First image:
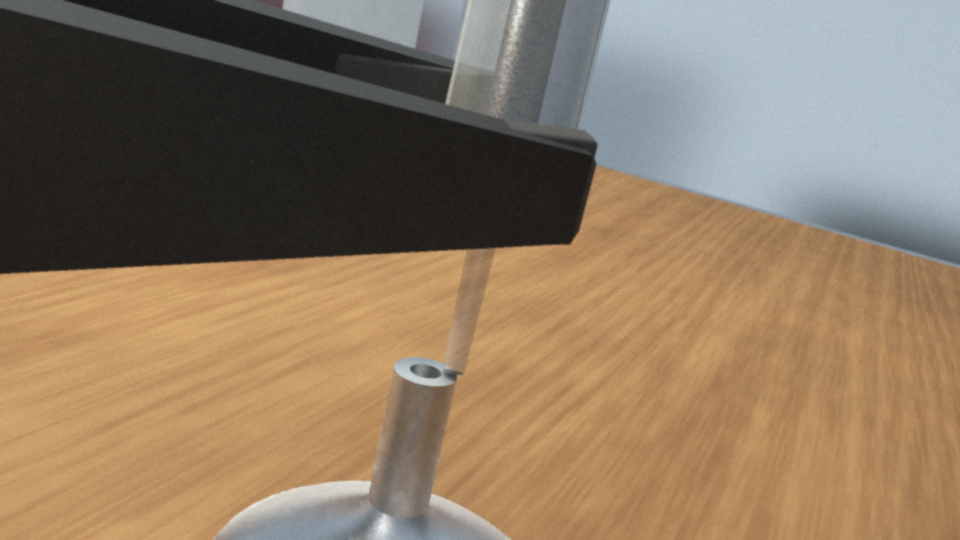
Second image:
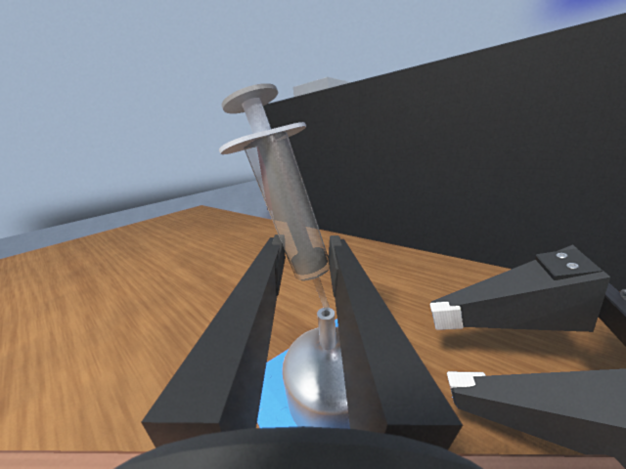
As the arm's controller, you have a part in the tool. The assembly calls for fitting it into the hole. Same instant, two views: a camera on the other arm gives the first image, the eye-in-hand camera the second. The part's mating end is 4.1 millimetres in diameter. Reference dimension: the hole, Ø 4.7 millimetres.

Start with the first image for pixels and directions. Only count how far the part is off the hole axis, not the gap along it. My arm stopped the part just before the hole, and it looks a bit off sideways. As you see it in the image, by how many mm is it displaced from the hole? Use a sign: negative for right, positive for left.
-3.9 mm
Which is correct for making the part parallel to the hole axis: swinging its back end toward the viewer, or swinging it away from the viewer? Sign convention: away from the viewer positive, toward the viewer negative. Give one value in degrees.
-14.6
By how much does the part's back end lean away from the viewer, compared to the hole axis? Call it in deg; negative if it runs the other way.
14.6
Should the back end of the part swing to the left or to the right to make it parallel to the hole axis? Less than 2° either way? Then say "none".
none
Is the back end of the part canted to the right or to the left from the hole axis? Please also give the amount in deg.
0.8° right
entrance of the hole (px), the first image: [425, 371]
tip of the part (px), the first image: [453, 372]
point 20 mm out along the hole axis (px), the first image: [453, 241]
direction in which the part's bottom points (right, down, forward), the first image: [-0.22, 0.97, 0.04]
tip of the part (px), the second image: [326, 307]
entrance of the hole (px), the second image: [325, 313]
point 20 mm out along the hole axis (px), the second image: [323, 281]
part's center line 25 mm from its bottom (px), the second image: [312, 267]
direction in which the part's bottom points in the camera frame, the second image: [0.32, 0.90, 0.31]
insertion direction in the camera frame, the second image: [0.09, 0.91, 0.41]
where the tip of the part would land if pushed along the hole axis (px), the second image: [326, 308]
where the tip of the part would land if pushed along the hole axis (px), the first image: [452, 375]
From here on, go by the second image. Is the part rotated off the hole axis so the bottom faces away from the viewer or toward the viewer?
toward
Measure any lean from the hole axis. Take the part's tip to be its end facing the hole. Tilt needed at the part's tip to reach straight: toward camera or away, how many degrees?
Away, 4.8°
